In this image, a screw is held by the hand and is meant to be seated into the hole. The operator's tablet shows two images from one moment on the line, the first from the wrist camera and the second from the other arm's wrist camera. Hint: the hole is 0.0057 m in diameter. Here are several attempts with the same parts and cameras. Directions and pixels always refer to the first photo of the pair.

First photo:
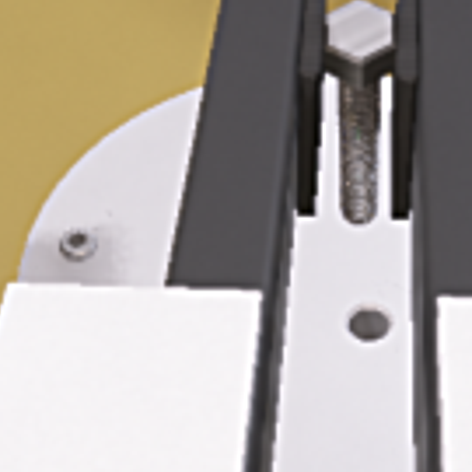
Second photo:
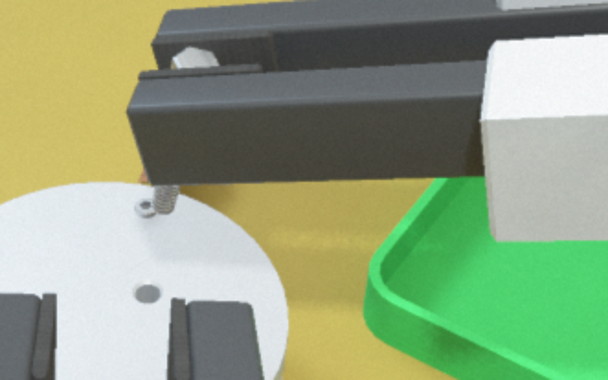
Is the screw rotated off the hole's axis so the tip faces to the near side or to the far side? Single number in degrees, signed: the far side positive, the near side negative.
11

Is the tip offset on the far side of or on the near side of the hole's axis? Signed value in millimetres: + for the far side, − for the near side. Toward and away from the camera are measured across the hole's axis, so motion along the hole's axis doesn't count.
-4.1

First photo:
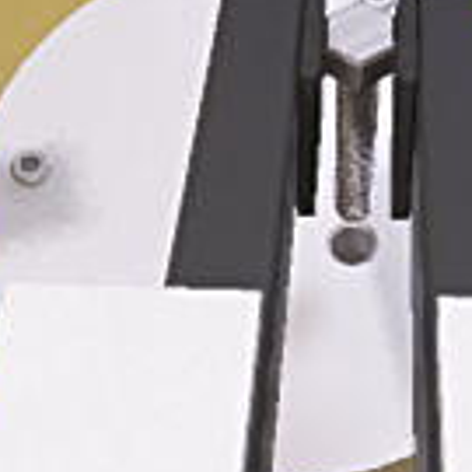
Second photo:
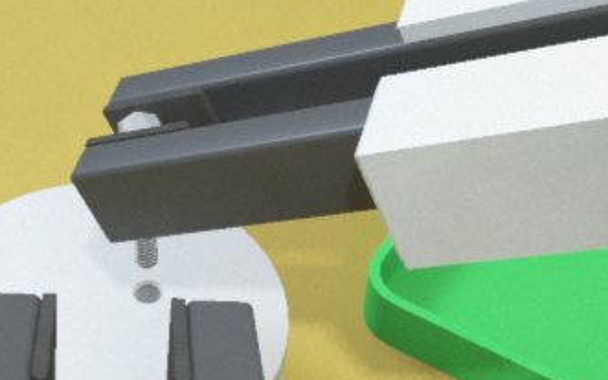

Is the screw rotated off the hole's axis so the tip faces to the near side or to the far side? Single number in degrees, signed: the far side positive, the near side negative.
0

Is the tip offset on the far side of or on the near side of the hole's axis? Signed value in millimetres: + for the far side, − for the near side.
0.0

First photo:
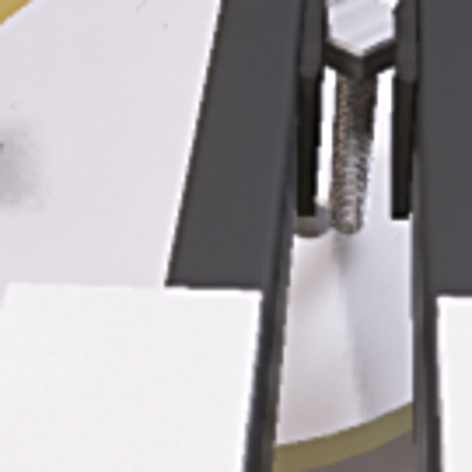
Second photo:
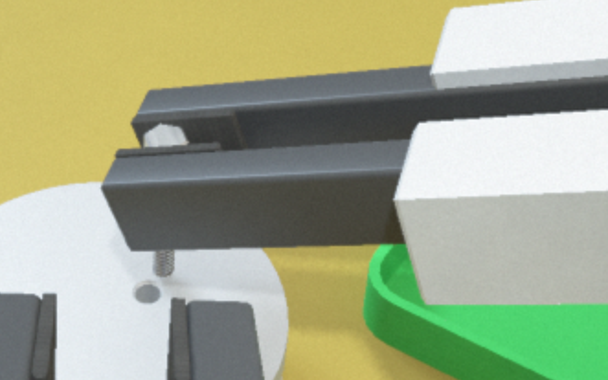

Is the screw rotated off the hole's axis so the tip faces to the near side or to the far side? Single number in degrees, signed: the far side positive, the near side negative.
2

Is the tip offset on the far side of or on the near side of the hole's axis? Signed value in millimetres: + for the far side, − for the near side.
-2.1

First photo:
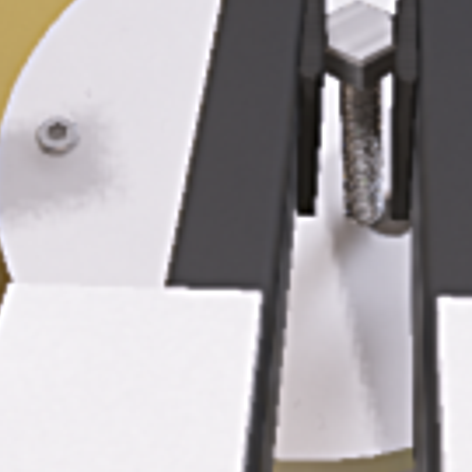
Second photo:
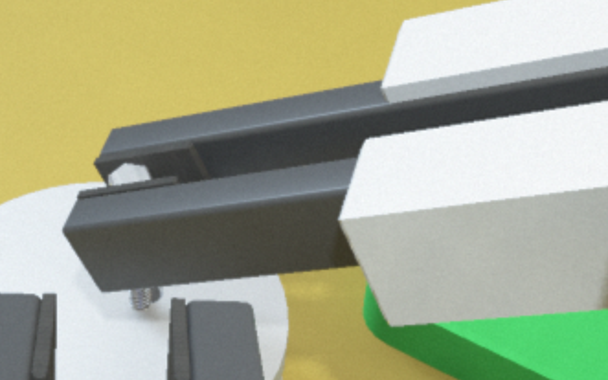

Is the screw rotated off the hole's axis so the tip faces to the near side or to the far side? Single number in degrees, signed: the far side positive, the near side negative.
0

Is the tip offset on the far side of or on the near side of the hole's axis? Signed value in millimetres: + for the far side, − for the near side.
0.4

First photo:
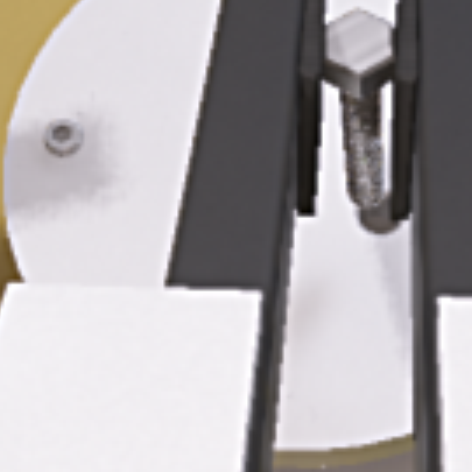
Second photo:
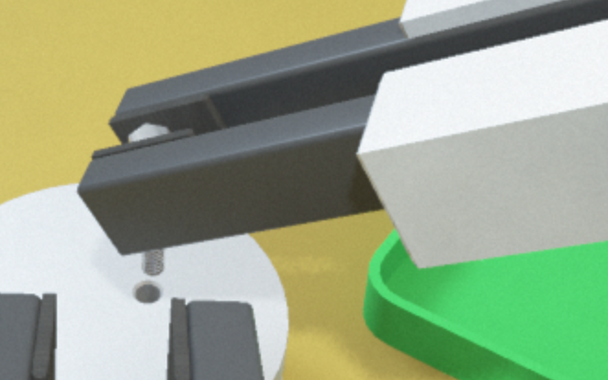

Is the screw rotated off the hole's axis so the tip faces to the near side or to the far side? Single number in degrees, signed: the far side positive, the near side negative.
2

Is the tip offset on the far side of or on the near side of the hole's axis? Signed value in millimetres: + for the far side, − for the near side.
-2.2
